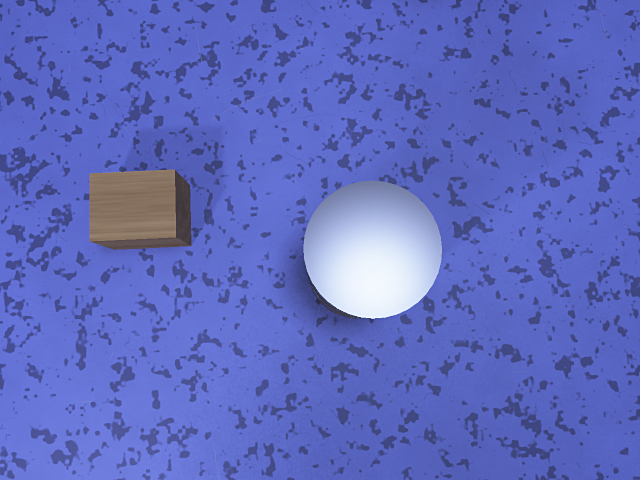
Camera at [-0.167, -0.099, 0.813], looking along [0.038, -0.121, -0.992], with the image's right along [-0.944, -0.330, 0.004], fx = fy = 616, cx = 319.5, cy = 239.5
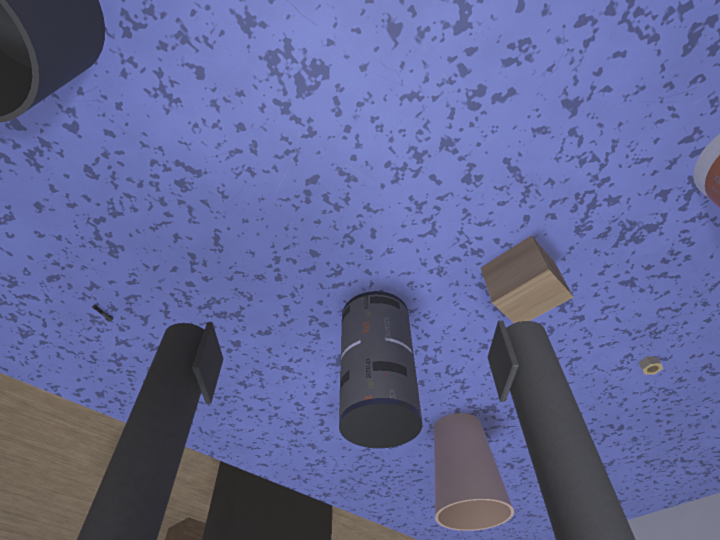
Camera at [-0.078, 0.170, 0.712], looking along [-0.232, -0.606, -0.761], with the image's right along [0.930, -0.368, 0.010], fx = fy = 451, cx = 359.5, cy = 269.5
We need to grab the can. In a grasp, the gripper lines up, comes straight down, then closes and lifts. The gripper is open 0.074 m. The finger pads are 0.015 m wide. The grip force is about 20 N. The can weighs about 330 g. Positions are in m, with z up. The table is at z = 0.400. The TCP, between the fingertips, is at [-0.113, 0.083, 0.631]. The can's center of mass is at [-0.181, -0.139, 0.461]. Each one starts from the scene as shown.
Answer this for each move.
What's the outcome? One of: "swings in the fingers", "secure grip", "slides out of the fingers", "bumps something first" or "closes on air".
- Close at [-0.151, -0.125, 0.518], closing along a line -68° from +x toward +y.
slides out of the fingers
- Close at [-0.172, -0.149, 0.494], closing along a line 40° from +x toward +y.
secure grip
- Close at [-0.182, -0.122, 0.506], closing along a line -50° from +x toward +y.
bumps something first
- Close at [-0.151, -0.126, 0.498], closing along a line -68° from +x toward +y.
slides out of the fingers
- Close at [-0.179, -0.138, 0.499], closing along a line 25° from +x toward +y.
secure grip
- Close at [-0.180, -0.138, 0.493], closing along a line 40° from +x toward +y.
secure grip
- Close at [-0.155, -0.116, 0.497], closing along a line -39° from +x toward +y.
slides out of the fingers
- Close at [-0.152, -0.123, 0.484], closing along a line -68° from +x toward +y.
slides out of the fingers
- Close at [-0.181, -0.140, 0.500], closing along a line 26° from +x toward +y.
secure grip
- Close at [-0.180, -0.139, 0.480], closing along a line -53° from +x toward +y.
secure grip
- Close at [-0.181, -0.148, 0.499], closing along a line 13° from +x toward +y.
secure grip
